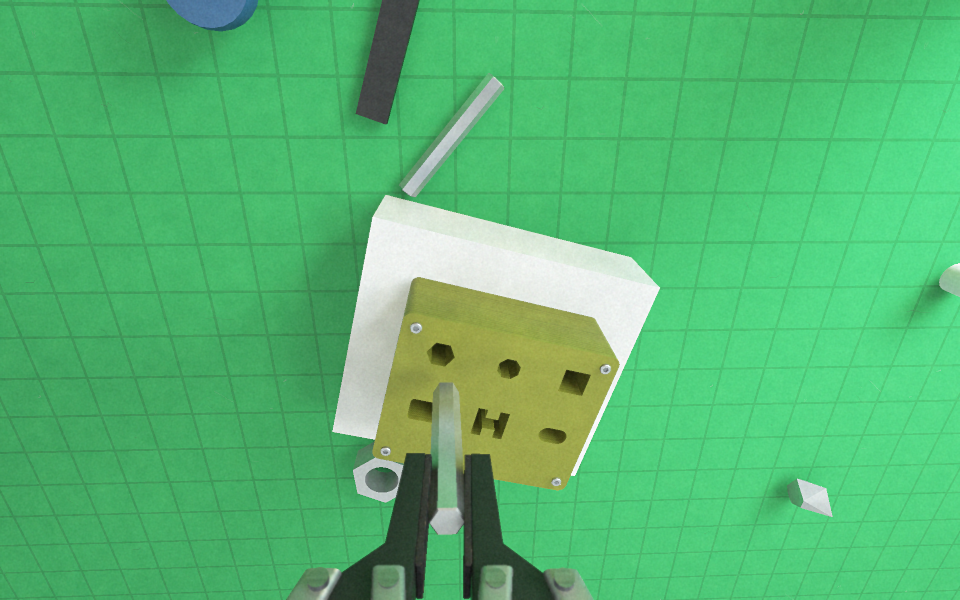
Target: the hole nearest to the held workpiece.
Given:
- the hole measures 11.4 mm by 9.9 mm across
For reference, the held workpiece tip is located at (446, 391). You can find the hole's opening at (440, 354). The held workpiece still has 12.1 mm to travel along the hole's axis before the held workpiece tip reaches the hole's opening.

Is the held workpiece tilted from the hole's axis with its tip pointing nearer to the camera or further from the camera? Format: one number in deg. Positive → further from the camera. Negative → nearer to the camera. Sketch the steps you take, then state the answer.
Tip at (446, 391)
50 mm back along its center line: (446, 481)
If it were straight, that would be at (442, 493)
The difference has a component of 11.9 px nearer to the camera
At about 2.64 px/mm, that's 11.9 / 2.64 = 4.5 mm
Its rear end leans asin(4.5 / 50) = 5° that way, so its tip points further from the camera
So: 5

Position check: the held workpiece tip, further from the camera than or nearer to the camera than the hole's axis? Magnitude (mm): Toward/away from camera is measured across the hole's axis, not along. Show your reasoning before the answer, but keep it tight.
Tip at (446, 391), hole at (440, 354)
Gap along the axis ≈ 12.1 mm
Pushed straight in, it lands at (446, 374)
Its miss has a component of 19.2 px further from the camera
Scale that way ≈ 2.16 px/mm
Offset = 19.2 / 2.16 = 8.9 mm
So: 8.9 mm further

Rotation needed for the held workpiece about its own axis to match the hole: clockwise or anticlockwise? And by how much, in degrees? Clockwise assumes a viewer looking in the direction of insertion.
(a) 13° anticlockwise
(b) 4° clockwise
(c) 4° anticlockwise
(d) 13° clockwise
d

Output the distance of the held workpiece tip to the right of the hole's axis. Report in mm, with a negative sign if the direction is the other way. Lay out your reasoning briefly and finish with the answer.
Tip at (446, 391), hole at (440, 354)
Gap along the axis ≈ 12.1 mm
Pushed straight in, it lands at (446, 374)
Its miss has a component of 6.8 px to the right
Scale that way ≈ 2.53 px/mm
Offset = 6.8 / 2.53 = 2.7 mm
So: 2.7

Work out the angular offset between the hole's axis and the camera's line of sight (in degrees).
31

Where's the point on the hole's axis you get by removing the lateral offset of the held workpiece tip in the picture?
(439, 371)
